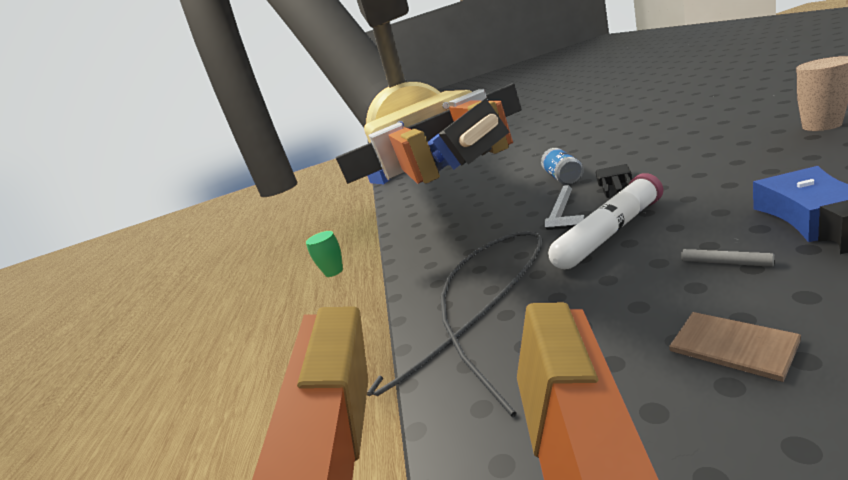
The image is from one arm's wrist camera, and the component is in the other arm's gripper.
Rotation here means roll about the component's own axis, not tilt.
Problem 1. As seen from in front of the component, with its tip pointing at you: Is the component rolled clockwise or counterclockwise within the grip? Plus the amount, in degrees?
Counterclockwise, 15°
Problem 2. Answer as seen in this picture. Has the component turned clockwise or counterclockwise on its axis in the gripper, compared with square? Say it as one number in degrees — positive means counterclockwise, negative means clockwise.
+15
